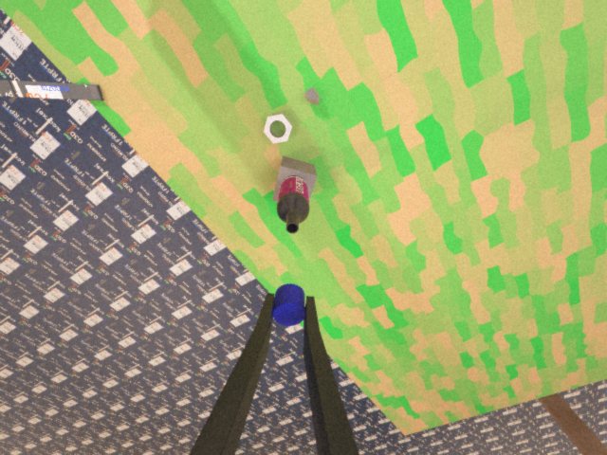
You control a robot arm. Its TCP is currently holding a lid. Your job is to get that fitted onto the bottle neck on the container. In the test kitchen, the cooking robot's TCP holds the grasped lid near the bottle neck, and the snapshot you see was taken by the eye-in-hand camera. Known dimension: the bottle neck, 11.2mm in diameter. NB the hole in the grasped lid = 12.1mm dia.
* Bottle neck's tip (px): (292, 228)
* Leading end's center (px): (289, 294)
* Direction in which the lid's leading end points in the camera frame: [-0.02, -0.48, 0.88]
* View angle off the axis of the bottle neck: 28.6 deg
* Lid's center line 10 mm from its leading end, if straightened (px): (289, 308)
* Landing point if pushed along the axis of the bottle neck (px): (292, 230)
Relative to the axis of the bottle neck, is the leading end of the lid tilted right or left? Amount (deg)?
0.0 deg
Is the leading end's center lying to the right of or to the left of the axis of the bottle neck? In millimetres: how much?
Right, 0.4 mm
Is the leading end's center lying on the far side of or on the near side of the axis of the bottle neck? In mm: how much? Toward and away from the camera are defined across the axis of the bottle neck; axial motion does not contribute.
Far side, 2.1 mm
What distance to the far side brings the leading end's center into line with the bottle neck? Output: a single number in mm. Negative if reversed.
-2.1
